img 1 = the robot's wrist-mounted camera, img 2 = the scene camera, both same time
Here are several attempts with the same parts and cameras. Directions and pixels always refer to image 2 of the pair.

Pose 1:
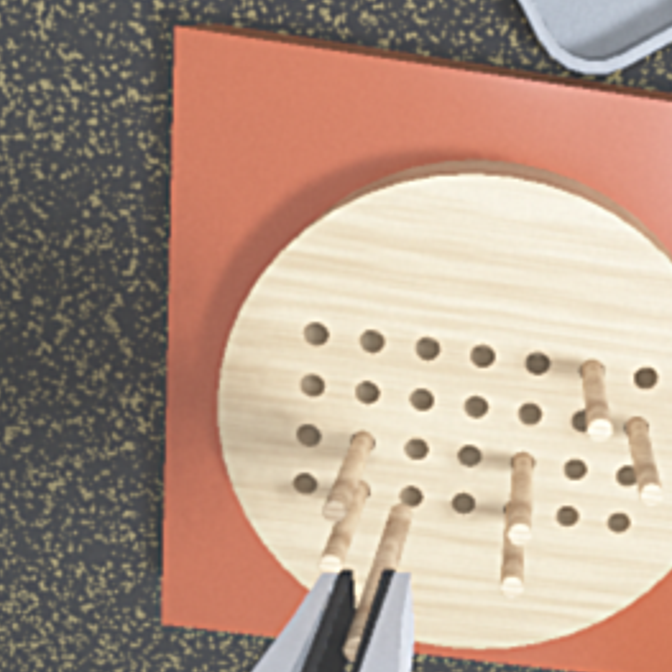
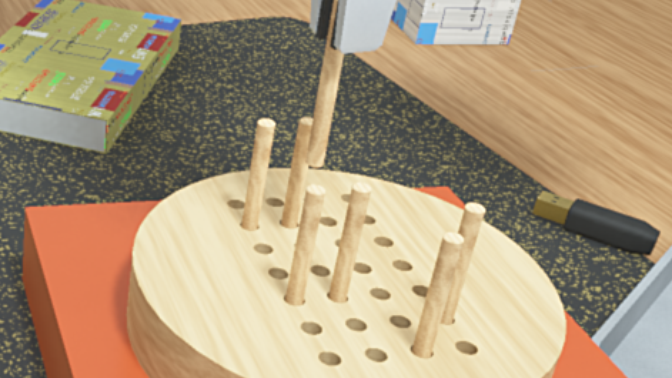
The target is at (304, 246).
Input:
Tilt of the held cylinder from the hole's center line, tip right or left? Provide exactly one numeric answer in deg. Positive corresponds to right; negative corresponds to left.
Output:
1
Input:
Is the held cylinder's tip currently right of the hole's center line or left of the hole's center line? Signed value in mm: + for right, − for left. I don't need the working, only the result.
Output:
-1.6

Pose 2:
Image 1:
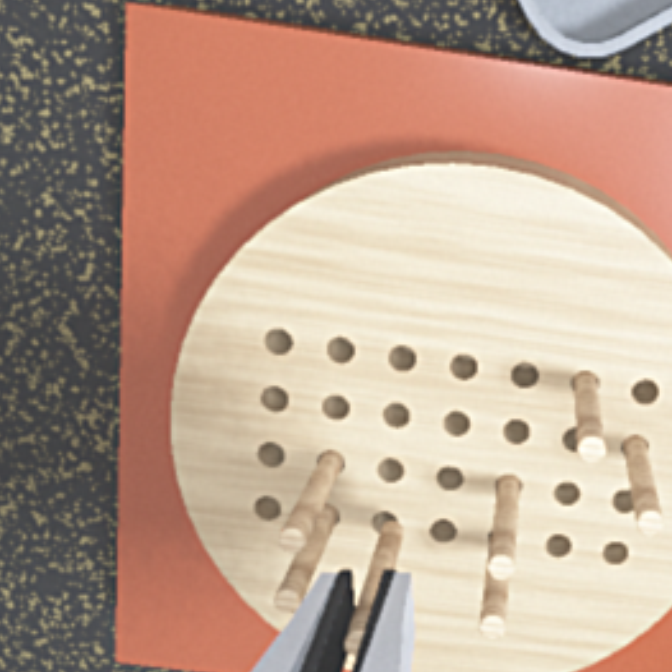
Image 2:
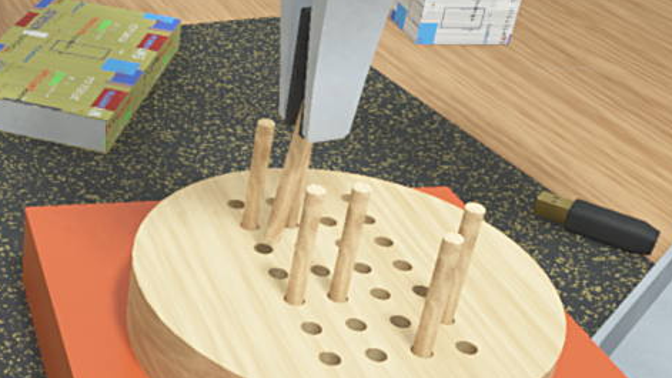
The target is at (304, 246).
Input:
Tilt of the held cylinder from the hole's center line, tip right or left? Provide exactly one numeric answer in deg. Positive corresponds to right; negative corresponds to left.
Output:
-5
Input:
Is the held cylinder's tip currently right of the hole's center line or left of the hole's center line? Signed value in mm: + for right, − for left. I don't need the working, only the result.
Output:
-8.7

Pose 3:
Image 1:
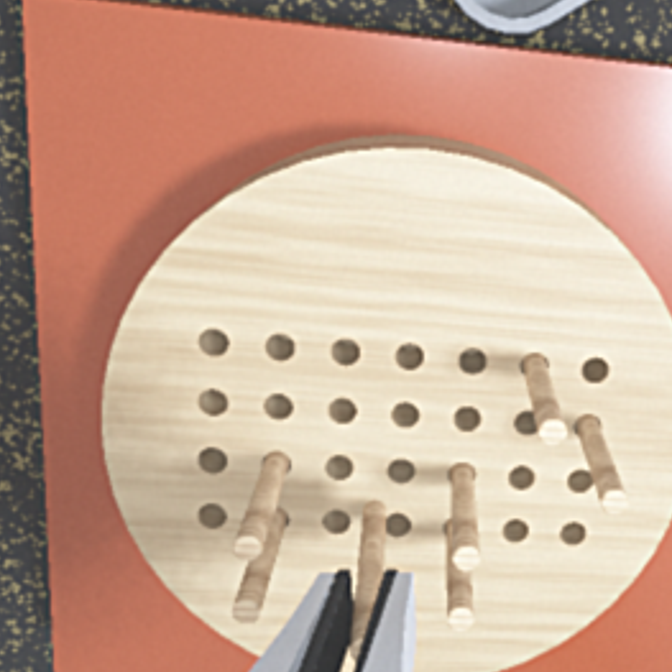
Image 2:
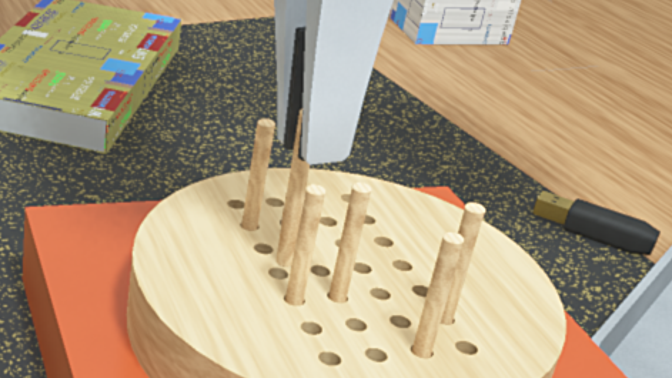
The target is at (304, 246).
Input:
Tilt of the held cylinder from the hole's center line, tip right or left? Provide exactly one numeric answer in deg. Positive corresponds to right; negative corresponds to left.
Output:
1
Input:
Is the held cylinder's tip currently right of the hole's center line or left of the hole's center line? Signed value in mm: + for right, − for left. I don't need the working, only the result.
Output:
-4.4
